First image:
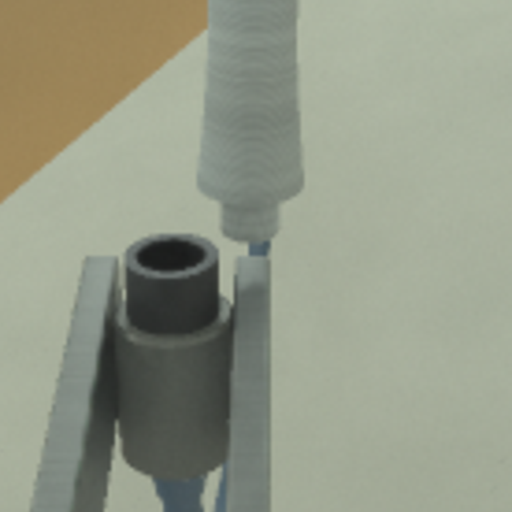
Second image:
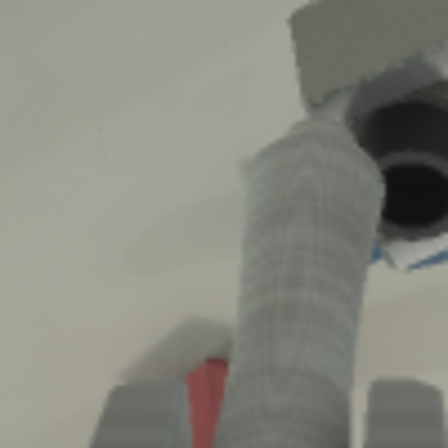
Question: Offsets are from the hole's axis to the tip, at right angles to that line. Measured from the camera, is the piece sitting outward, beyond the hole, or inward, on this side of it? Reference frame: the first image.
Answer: Outward

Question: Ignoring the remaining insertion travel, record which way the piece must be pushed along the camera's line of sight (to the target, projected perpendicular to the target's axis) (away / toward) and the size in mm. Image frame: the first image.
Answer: Toward, 4.6 mm

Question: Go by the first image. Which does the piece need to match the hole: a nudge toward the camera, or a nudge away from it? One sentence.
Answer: It needs a nudge toward the camera.

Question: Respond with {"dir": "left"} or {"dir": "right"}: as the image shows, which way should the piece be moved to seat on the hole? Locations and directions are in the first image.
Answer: {"dir": "left"}

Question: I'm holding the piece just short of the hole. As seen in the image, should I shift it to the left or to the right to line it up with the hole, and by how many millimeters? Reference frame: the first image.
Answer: To the left, 8.5 mm
